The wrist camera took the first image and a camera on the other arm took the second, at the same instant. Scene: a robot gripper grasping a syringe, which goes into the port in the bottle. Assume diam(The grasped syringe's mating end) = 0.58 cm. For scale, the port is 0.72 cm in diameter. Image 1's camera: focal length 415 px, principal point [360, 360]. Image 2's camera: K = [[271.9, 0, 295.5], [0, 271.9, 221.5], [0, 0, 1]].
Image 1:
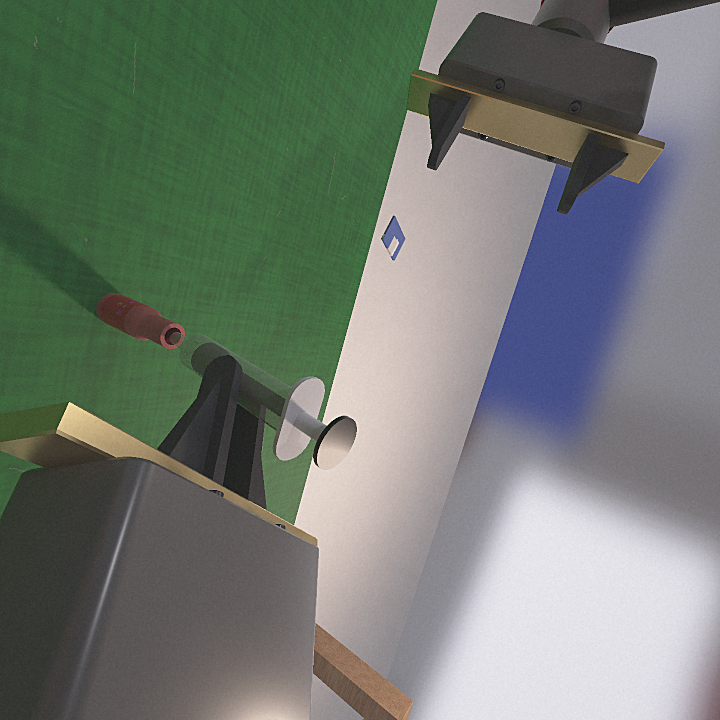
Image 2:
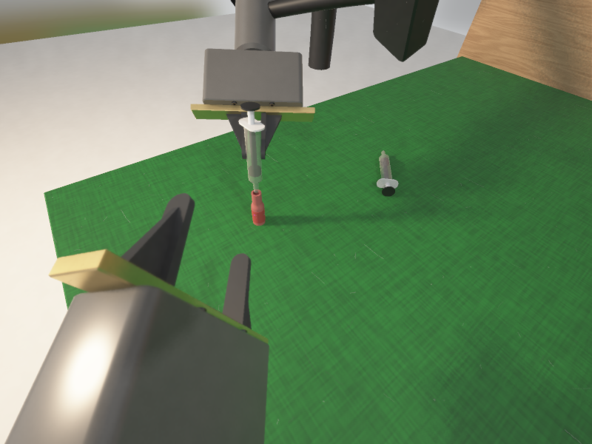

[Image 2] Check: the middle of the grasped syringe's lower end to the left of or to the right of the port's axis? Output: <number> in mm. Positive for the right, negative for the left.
0.2
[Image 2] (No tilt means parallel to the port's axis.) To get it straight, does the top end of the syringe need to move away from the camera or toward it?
Toward
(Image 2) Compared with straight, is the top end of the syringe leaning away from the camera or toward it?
Away
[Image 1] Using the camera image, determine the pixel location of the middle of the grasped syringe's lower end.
[175, 337]
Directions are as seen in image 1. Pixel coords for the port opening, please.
[173, 336]
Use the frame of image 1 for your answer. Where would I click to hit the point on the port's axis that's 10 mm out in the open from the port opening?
[188, 343]
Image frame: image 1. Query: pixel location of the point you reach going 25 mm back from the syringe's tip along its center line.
[211, 361]
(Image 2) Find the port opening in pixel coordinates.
[256, 192]
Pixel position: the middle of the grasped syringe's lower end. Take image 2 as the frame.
[256, 191]
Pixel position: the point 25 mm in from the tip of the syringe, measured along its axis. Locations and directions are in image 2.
[254, 170]
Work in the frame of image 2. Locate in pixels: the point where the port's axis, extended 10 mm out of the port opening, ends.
[255, 185]
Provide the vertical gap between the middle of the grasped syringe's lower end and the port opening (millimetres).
1.8
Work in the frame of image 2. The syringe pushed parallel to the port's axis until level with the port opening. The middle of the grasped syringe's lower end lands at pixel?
[256, 192]
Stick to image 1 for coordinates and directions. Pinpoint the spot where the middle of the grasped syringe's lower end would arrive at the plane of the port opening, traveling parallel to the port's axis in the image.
[172, 336]
